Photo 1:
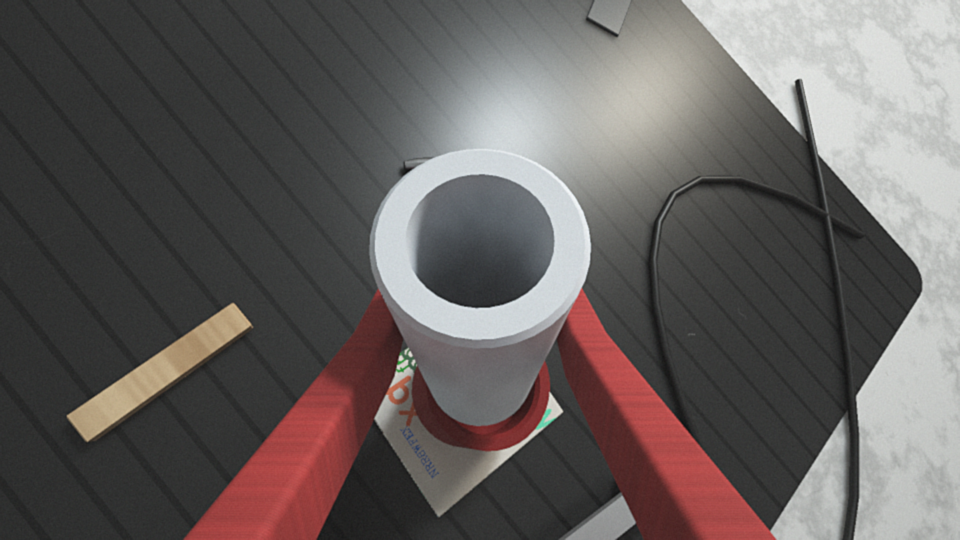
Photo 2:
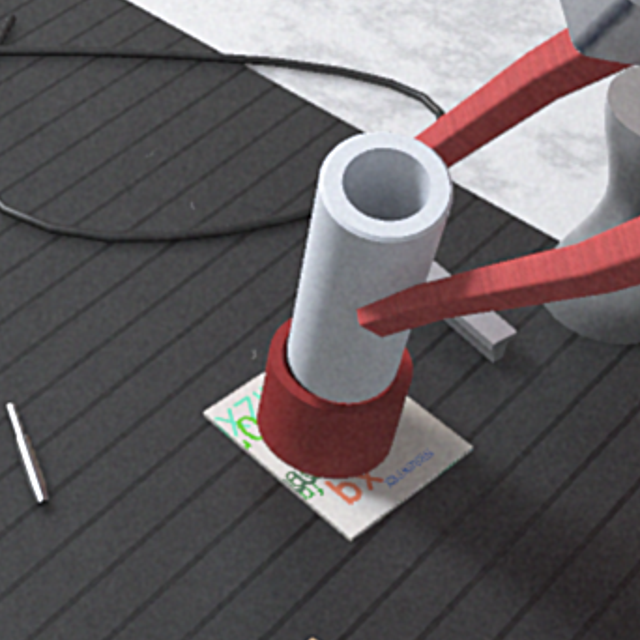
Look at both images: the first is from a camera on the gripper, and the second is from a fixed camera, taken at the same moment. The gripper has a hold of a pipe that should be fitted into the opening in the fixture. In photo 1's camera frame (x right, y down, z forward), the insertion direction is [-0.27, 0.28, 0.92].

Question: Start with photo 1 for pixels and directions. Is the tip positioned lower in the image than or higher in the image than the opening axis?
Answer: Higher
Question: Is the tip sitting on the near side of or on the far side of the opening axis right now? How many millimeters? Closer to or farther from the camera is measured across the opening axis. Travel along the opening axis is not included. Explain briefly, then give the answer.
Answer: Photo 1: tip at x=479, y=372, opening at x=490, y=382
Photo 2: tip at x=343, y=353, opening at x=340, y=360
Let g be the gap along the axis, d the offset away from photo 1's camera, and s the offset downward in photo 1
s ≈ -5.1 mm
In photo 1 it looks -2.7 mm out along the axis: 0.3 g + 0.95 d + 0.04 s = -2.7
In photo 2 it looks 2.8 mm out along the axis: 0.69 g + 0.56 d + 0.45 s = 2.8
Solving: g = 12.8 mm, d = -6.7 mm
So: 6.7 mm to the near side
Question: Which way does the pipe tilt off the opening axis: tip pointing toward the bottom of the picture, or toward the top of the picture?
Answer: Down
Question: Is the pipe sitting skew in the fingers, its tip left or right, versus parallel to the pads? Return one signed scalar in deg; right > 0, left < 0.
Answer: 0
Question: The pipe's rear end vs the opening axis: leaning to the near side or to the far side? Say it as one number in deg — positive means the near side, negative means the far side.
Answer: 13
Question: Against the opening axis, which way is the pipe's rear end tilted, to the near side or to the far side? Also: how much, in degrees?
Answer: 13 degrees to the near side
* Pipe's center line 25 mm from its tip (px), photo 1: x=479, y=356
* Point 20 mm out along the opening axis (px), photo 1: x=505, y=378
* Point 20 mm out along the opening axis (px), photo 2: x=350, y=323
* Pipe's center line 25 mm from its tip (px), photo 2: x=351, y=321
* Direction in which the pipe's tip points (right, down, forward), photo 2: [0.09, 0.51, 0.86]
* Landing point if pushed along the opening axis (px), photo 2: x=337, y=376
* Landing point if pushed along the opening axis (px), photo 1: x=471, y=375
